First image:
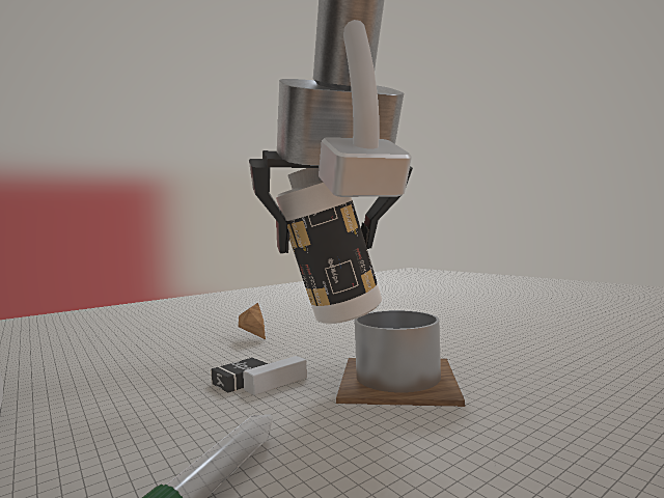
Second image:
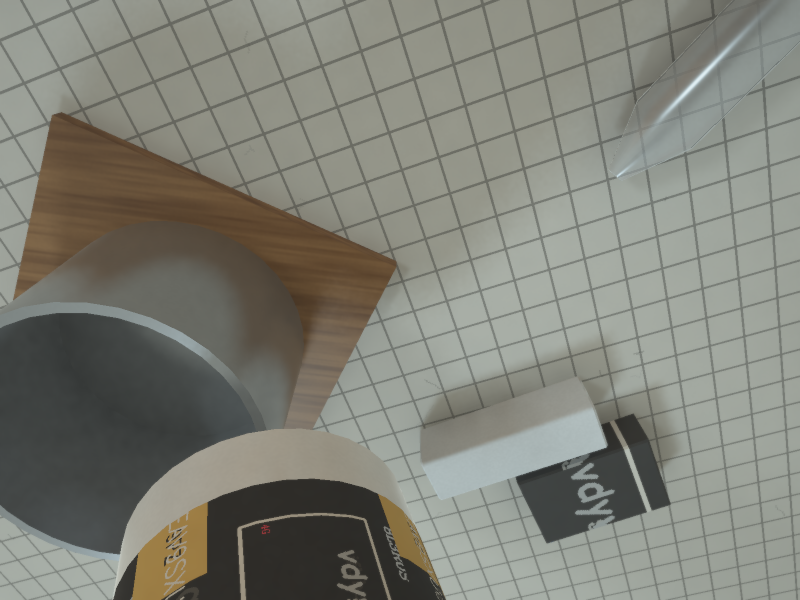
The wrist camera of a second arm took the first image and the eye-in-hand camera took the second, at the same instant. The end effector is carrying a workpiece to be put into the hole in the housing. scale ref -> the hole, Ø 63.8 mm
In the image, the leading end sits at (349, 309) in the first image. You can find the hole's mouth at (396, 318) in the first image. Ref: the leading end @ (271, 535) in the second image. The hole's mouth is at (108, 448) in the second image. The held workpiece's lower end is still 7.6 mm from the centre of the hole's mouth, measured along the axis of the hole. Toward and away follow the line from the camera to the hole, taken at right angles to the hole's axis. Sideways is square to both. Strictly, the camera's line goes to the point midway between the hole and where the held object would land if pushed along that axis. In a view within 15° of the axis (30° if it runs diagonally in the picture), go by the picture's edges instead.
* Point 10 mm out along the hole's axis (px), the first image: (395, 306)
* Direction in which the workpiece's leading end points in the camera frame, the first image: [0.30, 0.94, 0.14]
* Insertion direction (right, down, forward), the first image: [0.04, 1.00, 0.05]
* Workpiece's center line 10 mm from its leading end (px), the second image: (276, 574)
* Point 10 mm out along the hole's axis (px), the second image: (85, 482)
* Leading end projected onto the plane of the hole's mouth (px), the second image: (278, 507)
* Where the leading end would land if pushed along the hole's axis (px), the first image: (349, 319)

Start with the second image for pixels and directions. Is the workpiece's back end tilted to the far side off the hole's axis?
No

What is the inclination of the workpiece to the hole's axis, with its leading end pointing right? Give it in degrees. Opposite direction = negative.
-14

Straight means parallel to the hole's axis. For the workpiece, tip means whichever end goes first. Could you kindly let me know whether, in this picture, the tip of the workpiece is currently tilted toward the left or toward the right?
The tip is tilted toward the left.

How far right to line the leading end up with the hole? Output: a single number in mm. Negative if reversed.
-38

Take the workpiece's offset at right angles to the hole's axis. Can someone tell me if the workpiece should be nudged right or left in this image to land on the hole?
It should be nudged left.
